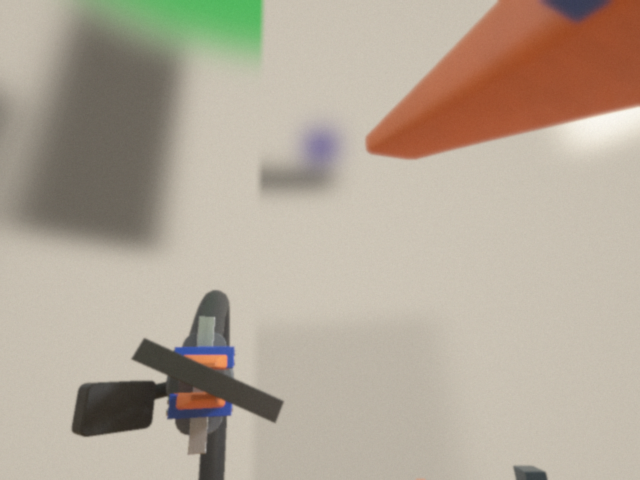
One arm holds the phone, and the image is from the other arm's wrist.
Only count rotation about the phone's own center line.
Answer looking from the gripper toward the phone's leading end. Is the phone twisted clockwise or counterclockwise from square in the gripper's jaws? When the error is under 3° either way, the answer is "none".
Counterclockwise
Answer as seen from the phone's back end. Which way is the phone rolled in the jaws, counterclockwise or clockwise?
Counterclockwise
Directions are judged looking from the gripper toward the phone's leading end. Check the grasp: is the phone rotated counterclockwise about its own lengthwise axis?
Yes
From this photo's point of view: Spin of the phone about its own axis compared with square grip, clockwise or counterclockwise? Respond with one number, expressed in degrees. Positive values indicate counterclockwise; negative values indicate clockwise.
-24
